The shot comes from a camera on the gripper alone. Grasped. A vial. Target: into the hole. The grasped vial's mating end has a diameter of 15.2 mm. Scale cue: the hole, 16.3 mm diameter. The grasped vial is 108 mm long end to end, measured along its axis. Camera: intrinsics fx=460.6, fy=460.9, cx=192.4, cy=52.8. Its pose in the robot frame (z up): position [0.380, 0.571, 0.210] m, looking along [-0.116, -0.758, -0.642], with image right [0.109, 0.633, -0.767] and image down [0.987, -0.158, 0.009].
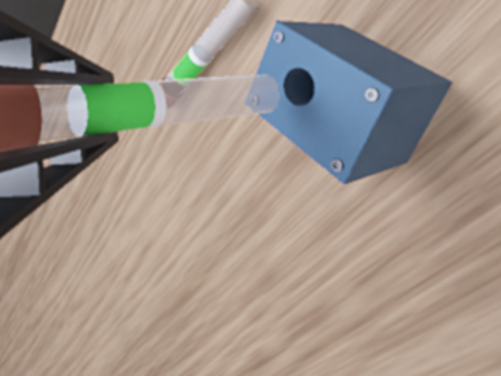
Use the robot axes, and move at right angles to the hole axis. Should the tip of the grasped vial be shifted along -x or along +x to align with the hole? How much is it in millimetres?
1 mm -x
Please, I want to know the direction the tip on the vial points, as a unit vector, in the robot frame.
[0.00, 0.07, -1.00]
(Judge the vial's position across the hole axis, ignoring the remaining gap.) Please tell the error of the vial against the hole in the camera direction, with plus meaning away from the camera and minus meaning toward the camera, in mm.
+4 mm
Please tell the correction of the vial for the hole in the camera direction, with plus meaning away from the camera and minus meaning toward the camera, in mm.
-4 mm
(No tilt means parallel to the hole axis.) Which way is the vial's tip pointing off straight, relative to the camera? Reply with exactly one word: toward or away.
toward
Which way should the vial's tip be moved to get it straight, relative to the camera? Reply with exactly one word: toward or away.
away
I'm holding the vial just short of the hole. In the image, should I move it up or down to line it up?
up
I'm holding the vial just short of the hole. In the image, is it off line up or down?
down
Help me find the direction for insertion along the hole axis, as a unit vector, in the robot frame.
[0.00, 0.00, -1.00]
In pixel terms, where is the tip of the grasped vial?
[267, 93]
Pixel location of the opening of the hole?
[298, 86]
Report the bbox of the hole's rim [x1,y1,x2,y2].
[283, 67, 314, 106]
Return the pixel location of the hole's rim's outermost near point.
[314, 85]
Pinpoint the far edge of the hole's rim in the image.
[283, 88]
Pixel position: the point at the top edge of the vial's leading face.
[265, 76]
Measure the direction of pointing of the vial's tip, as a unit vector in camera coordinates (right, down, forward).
[0.81, -0.01, 0.59]
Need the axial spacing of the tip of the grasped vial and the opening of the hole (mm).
15
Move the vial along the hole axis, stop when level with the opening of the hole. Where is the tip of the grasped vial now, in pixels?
[291, 90]
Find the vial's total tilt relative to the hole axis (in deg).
4
